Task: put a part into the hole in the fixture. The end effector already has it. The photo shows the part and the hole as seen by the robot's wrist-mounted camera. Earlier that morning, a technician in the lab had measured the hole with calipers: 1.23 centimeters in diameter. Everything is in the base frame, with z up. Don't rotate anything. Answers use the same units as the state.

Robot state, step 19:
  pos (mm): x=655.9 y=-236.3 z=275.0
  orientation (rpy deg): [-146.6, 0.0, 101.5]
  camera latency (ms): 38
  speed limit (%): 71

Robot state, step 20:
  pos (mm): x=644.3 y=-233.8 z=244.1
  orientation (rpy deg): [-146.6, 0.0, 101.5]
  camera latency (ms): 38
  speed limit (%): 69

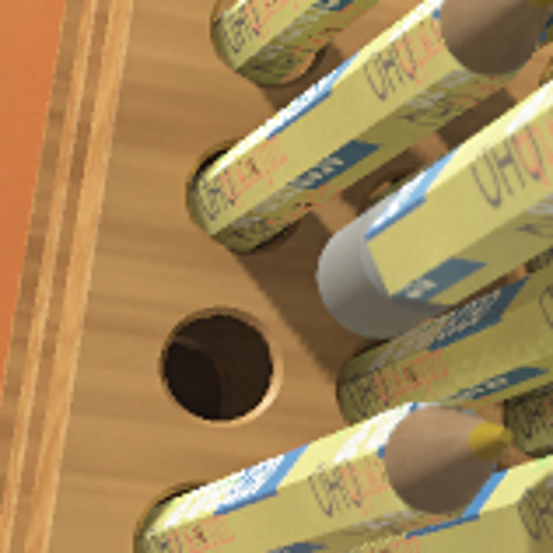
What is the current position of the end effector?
x=644.3 y=-233.8 z=244.1

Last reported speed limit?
69%

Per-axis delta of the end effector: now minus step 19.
x=-11.6 y=2.5 z=-30.9

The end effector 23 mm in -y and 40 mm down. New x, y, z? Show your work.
Now at x=644.3 y=-233.8 z=244.1
Move by x=0.0 y=-23.0 z=-40.0
x: 644.3 + 0.0 = 644.3
y: -233.8 - 23.0 = -256.8
z: 244.1 - 40.0 = 204.1
Answer: x=644.3 y=-256.8 z=204.1
